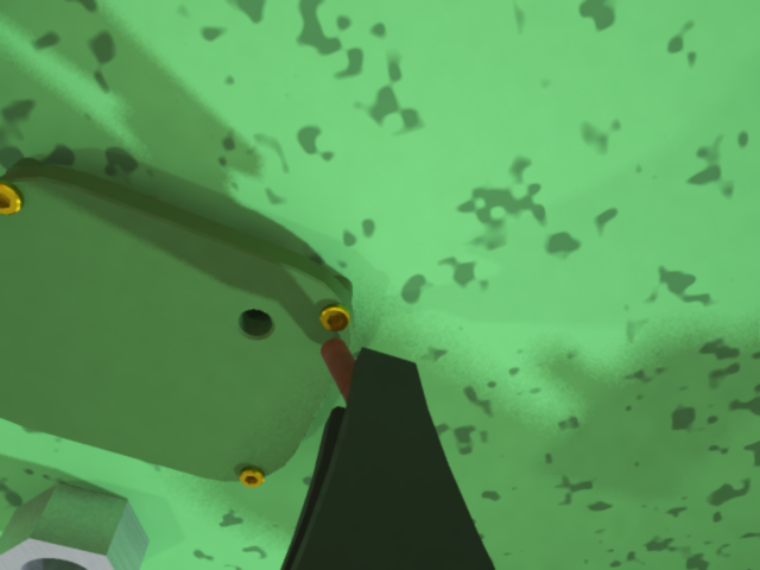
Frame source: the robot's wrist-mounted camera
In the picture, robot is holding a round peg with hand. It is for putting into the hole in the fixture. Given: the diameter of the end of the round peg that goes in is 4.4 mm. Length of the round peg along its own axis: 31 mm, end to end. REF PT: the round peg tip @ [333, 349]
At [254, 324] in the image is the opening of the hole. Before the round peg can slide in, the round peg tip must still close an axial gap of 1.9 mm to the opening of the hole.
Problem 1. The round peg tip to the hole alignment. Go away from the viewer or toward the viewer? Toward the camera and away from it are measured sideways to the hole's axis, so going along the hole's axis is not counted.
Toward

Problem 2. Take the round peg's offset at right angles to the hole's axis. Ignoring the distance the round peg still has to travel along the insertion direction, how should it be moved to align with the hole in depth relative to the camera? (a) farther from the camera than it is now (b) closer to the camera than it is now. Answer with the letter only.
b

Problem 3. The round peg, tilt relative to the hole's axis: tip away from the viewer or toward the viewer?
Away

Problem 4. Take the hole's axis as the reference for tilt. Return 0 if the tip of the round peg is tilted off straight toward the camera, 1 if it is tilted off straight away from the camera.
1

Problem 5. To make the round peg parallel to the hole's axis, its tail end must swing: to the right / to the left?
Left

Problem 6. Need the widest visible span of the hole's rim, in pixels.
34

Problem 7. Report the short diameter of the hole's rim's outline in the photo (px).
27

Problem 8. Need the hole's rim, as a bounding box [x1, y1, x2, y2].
[237, 310, 271, 337]

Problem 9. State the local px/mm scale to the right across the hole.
6.3

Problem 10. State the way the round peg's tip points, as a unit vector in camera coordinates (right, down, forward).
[-0.35, -0.43, 0.83]

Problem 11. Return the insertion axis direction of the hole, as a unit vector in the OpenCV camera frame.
[0.00, -0.56, 0.83]

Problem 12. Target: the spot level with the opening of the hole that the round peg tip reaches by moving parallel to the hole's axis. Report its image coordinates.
[334, 342]

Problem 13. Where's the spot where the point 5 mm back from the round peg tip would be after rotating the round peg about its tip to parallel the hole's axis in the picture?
[331, 370]

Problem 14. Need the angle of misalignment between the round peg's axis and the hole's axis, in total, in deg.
21
